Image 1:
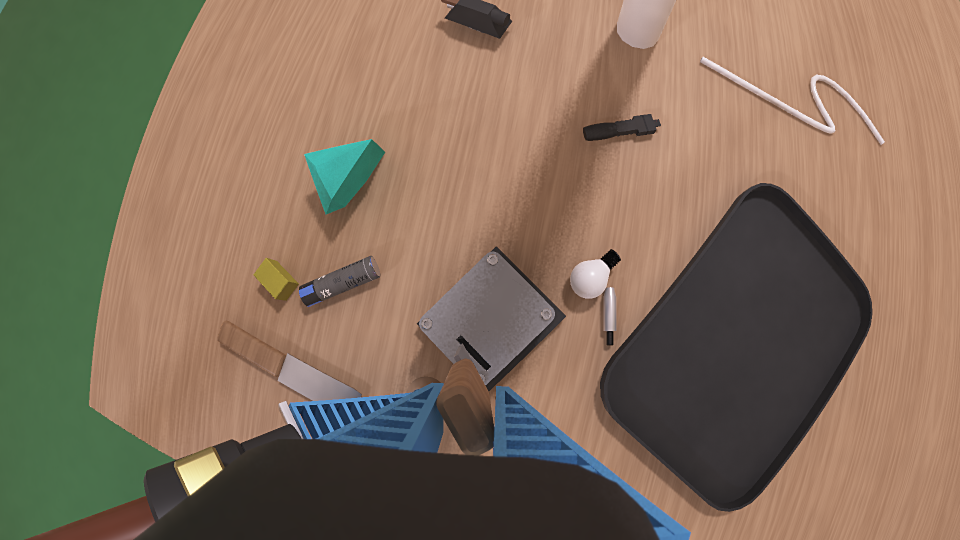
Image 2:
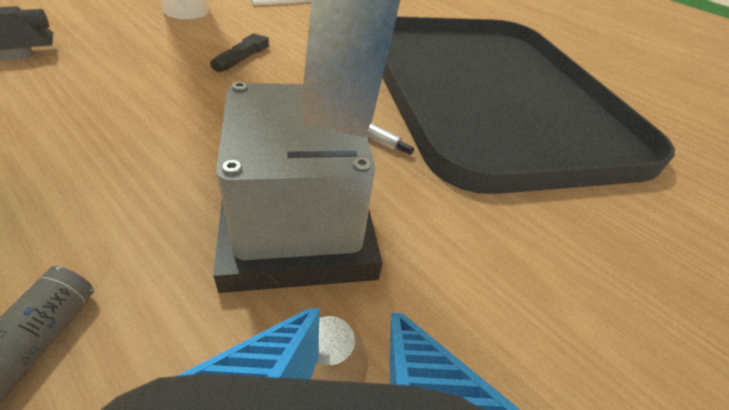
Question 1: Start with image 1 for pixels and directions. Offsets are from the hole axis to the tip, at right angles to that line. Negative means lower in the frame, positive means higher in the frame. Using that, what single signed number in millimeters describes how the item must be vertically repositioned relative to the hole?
+4.7 mm
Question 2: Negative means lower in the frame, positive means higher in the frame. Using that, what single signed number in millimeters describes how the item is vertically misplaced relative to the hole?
-4.7 mm
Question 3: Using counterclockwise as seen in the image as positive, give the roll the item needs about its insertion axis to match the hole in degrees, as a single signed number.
16
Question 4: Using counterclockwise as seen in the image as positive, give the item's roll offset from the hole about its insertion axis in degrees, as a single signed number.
-16
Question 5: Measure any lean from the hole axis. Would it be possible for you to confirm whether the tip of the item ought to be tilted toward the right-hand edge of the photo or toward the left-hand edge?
It ought to be tilted toward the right-hand edge.
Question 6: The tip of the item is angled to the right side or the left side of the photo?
It is angled to the left side.
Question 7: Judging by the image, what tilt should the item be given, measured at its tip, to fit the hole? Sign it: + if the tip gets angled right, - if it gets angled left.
5°
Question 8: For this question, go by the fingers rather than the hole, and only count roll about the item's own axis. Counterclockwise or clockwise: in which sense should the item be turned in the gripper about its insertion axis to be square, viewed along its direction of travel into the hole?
Clockwise
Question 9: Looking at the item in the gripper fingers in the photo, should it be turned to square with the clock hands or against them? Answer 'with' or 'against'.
with
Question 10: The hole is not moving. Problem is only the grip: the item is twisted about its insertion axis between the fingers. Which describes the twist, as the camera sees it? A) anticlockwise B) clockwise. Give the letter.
A
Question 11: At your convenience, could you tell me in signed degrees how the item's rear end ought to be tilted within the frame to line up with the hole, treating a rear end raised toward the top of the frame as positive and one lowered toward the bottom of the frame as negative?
+2°
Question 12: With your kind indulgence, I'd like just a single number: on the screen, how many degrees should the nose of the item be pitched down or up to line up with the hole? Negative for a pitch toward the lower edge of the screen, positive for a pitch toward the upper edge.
-2°
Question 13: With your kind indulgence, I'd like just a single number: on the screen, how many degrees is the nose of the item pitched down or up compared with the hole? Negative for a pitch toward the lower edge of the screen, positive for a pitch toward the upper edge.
+2°
